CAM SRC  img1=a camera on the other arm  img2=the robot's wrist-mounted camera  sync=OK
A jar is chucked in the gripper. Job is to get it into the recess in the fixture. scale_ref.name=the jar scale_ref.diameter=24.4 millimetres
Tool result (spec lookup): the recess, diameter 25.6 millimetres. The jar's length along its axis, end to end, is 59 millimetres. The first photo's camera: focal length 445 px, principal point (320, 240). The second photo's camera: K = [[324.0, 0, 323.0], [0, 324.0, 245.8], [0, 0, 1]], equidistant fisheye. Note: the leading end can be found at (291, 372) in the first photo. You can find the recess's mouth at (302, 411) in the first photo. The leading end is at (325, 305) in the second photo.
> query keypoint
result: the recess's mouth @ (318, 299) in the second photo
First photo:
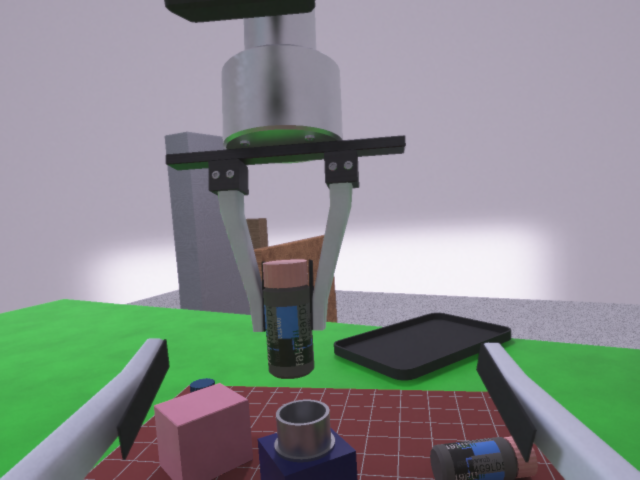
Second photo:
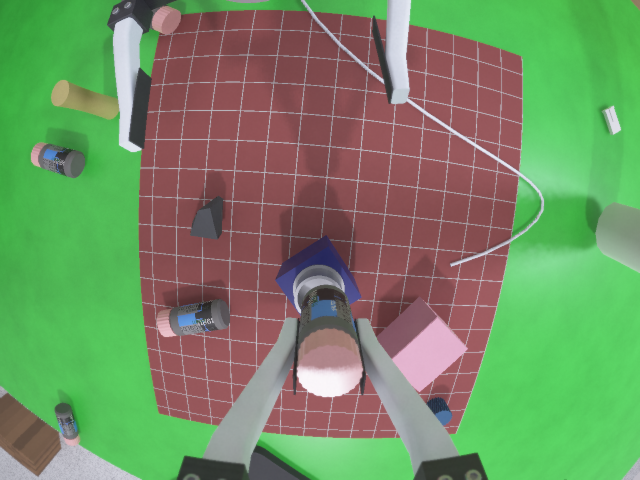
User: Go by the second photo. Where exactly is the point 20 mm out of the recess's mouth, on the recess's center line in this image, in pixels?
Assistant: (319, 312)
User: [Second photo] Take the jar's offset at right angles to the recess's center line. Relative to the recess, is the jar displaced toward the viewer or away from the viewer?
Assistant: Toward the viewer
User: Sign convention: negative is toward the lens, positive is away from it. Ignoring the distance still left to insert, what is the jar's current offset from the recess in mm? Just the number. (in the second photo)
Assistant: -6
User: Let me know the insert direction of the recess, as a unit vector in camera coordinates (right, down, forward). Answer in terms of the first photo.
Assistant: [0.06, 0.99, 0.09]
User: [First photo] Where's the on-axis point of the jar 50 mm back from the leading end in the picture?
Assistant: (285, 278)
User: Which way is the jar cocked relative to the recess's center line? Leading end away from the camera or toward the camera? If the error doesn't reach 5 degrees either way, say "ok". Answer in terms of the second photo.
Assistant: ok
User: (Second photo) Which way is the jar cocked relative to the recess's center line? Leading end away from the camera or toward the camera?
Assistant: Toward
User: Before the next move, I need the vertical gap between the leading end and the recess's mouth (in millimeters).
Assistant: 25 mm
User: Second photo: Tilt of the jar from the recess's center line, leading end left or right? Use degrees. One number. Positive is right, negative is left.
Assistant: 0.0
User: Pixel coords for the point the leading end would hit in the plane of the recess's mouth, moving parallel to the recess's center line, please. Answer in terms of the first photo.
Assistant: (295, 416)
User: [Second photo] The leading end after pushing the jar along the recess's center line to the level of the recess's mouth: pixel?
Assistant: (324, 289)
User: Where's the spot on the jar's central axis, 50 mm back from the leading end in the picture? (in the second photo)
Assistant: (329, 359)
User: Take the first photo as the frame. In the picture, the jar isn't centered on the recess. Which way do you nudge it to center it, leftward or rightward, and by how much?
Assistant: Rightward, 4 mm
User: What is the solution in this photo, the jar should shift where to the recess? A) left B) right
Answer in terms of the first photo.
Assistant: B
